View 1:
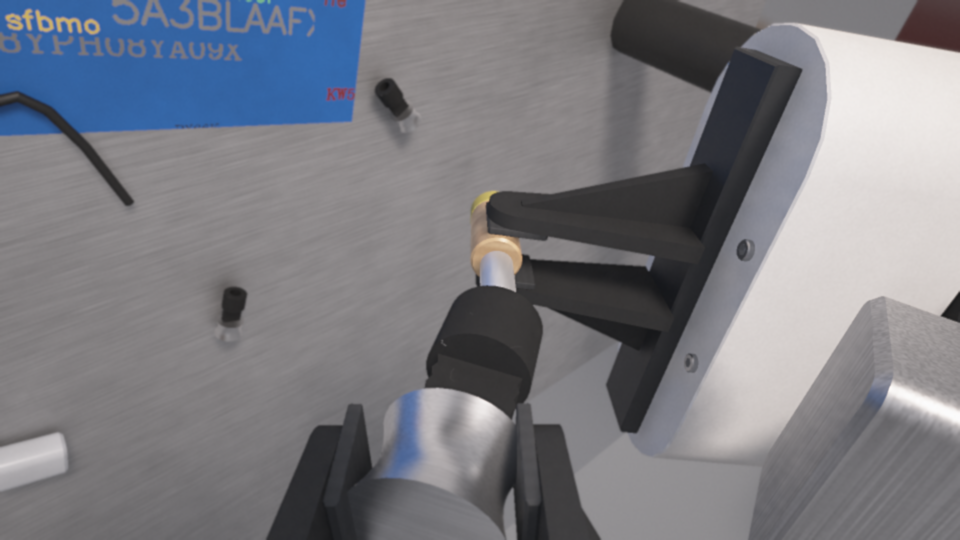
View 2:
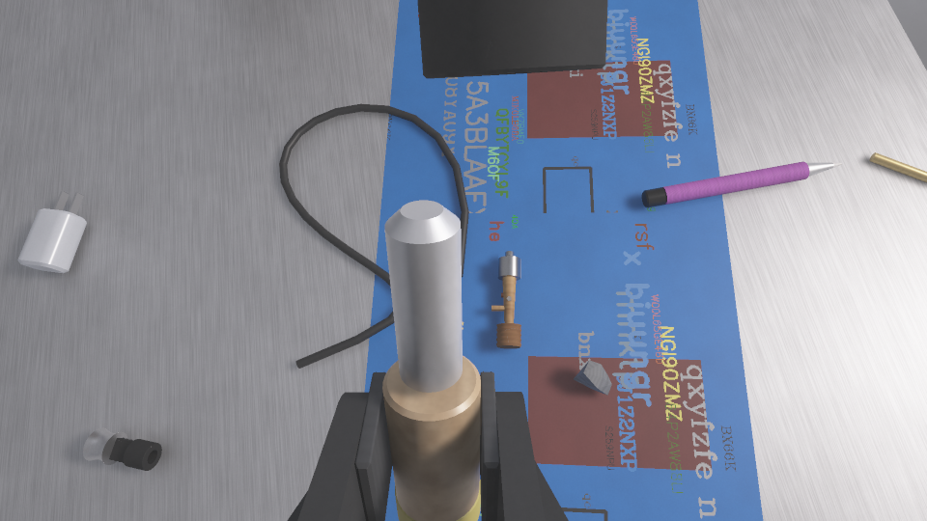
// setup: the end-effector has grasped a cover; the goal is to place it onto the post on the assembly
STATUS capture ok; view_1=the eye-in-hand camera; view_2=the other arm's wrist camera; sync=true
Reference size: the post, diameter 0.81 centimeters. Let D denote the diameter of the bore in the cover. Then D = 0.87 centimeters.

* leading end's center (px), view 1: (495, 324)
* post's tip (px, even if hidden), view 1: (500, 322)
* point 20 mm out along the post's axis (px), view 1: (504, 391)
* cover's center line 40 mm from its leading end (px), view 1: (424, 529)
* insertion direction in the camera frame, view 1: [-0.01, -0.53, 0.85]
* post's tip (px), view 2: (421, 209)
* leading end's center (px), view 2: (512, 73)
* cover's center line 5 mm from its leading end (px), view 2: (511, 16)
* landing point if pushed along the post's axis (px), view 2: (507, 196)
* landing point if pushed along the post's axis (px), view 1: (493, 284)

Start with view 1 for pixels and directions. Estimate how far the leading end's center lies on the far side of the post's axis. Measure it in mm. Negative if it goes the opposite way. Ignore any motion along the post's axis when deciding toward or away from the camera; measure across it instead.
-9.6

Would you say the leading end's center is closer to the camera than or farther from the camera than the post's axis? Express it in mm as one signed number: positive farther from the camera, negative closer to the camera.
-9.6

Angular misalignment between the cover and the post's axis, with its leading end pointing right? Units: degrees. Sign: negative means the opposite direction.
14

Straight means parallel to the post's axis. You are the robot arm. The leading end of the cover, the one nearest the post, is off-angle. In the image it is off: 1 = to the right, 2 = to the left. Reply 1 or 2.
1
